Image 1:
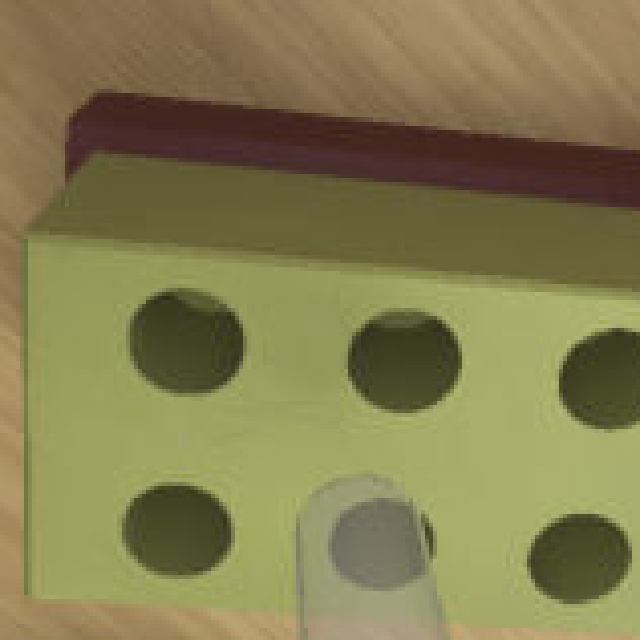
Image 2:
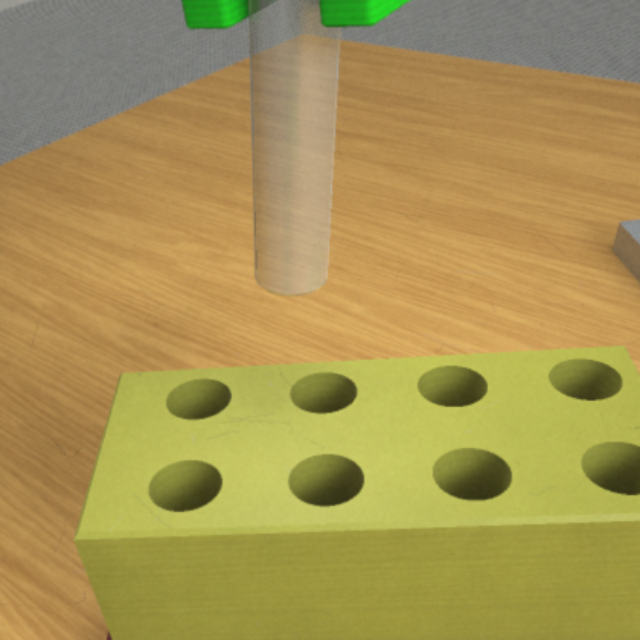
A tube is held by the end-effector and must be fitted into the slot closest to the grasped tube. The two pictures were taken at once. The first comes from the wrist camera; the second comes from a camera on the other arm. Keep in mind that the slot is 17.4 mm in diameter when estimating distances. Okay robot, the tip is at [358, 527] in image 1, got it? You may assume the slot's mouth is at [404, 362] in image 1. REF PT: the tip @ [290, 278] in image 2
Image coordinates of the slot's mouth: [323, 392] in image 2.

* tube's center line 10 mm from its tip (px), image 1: [364, 574]
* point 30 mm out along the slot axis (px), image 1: [410, 455]
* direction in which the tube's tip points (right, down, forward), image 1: [-0.15, -0.39, 0.91]
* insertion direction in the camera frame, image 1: [-0.08, -0.37, 0.93]
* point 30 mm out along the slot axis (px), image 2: [318, 288]
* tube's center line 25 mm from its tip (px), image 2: [292, 164]
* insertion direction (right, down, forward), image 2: [0.09, 0.70, 0.70]
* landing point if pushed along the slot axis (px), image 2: [300, 410]
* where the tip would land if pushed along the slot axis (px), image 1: [360, 400]
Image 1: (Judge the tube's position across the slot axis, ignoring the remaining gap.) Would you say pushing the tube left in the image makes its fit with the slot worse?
Yes
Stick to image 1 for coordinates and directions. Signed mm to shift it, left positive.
-6.8 mm
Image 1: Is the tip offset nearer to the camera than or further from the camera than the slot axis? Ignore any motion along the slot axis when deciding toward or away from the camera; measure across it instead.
further
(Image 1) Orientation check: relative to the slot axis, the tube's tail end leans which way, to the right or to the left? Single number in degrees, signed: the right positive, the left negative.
4
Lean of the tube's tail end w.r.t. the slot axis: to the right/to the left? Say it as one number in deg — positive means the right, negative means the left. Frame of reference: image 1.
4
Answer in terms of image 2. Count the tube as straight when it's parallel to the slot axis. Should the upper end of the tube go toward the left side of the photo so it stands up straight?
Yes
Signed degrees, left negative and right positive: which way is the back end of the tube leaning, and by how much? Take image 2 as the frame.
+5°
